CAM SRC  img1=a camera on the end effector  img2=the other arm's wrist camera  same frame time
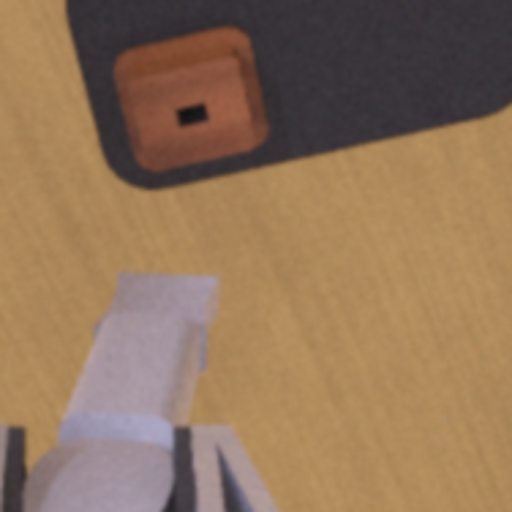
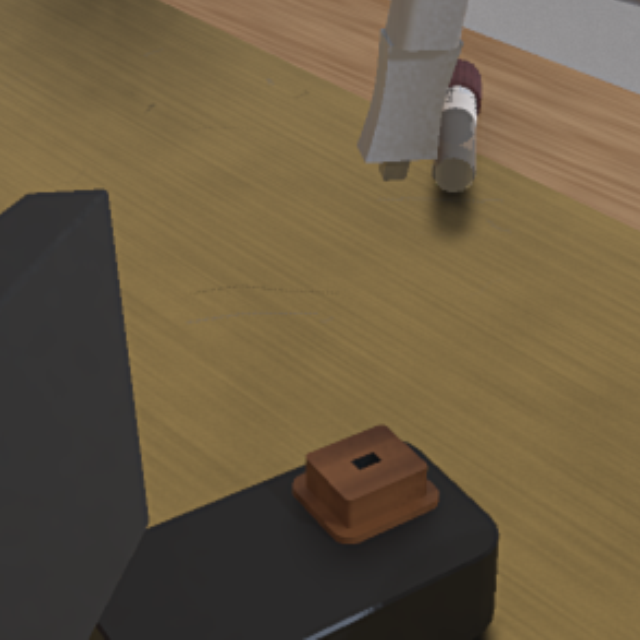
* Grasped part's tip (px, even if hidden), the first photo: (170, 282)
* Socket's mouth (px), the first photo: (192, 115)
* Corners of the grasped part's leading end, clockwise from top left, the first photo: (157, 274), (184, 275), (184, 291), (156, 290)
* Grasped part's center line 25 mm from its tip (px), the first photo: (150, 349)
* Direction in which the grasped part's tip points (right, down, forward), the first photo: [0.12, -0.34, 0.93]
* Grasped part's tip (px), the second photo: (391, 176)
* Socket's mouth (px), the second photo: (366, 461)
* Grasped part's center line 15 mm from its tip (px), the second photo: (409, 93)
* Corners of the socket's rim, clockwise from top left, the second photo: (350, 461), (373, 451), (382, 460), (359, 470)
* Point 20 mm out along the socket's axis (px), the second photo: (368, 355)
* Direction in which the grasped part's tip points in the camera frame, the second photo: [-0.22, 0.84, 0.49]
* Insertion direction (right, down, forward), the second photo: [-0.07, 0.92, 0.40]
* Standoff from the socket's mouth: 50.1 mm
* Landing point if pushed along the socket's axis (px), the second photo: (384, 451)
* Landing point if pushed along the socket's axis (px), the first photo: (166, 124)

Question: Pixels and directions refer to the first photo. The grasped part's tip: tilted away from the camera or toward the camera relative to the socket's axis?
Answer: Away

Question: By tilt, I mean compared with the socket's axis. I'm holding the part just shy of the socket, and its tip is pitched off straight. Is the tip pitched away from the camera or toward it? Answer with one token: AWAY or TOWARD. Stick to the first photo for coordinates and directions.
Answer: AWAY

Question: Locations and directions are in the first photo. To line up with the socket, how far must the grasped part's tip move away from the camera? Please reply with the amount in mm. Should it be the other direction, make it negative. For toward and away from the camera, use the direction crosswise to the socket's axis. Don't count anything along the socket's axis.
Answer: -1.2

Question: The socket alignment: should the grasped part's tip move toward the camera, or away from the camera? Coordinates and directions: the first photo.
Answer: Toward

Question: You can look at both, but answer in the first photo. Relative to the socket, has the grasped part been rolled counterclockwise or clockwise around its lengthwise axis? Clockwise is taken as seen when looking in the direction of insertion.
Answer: Clockwise

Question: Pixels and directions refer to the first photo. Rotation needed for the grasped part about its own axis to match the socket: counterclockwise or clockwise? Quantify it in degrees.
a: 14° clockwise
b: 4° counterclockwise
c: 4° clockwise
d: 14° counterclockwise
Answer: d

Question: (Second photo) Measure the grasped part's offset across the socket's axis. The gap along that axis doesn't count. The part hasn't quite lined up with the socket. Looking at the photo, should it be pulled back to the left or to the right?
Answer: It should be pulled back to the left.

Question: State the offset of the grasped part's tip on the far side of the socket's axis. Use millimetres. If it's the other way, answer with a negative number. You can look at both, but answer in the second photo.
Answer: 2.5
